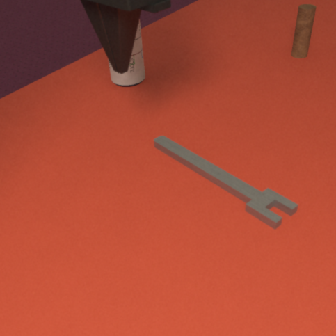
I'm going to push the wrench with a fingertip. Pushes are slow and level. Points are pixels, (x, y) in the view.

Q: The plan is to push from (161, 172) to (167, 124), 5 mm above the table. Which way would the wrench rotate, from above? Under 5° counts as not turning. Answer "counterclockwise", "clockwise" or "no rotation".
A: clockwise
